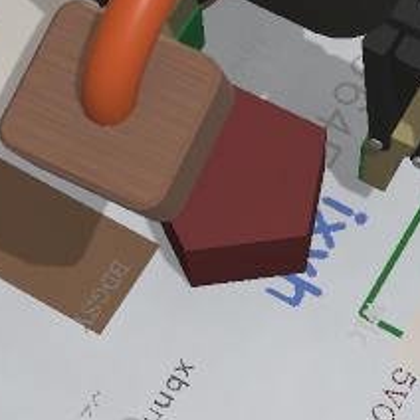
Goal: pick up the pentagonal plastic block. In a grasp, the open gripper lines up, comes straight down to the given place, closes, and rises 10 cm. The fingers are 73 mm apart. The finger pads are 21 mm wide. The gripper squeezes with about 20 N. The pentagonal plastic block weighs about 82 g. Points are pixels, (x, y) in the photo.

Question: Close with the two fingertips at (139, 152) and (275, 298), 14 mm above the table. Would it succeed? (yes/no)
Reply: yes
